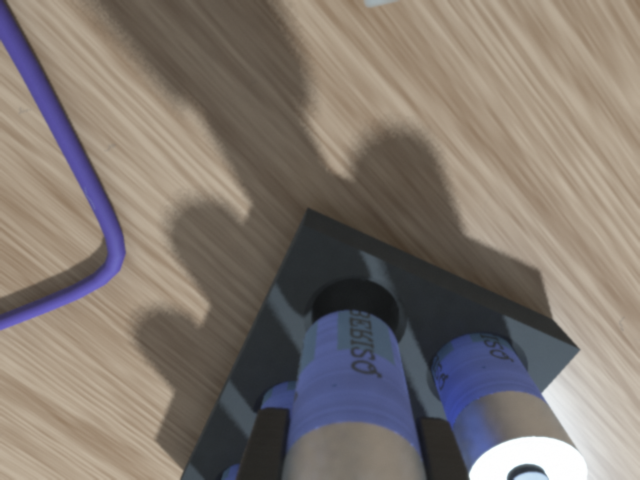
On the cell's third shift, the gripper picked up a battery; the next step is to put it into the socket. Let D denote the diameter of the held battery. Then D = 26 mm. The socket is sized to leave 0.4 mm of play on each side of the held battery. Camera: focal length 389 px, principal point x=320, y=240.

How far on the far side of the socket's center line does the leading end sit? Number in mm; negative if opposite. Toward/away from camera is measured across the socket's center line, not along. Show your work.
Leading end at x=349, y=350, socket at x=355, y=321
Gap along the axis ≈ 11.6 mm
Pushed straight in, it lands at x=348, y=326
Its miss has a component of 4.5 px farther from the camera
Scale that way ≈ 2.84 px/mm
Offset = 4.5 / 2.84 = 1.6 mm
Answer: 1.6
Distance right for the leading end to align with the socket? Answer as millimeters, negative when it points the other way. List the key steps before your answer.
Leading end at x=349, y=350, socket at x=355, y=321
Gap along the axis ≈ 11.6 mm
Pushed straight in, it lands at x=348, y=326
Its miss has a component of 6.6 px left
Scale that way ≈ 3.35 px/mm
Offset = 6.6 / 3.35 = 2.0 mm
Answer: 2.0
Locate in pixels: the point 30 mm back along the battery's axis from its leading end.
x=352, y=445
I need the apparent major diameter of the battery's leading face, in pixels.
95 px
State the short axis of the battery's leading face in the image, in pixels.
78 px
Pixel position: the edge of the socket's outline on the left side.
x=310, y=322
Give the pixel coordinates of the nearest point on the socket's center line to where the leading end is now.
x=356, y=345
